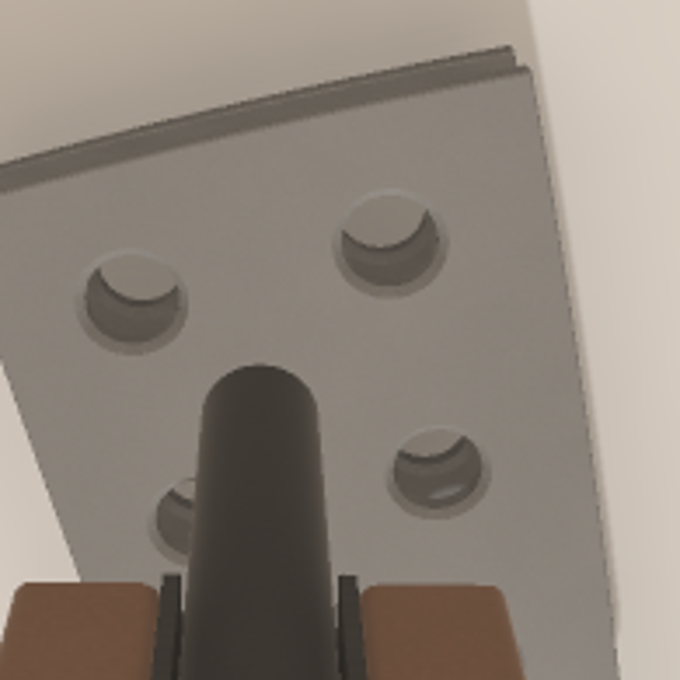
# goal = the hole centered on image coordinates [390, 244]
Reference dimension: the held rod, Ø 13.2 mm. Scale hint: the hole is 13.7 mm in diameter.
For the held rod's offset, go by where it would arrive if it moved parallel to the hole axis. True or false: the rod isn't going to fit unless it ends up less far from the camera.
True

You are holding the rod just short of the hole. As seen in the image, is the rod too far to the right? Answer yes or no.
No
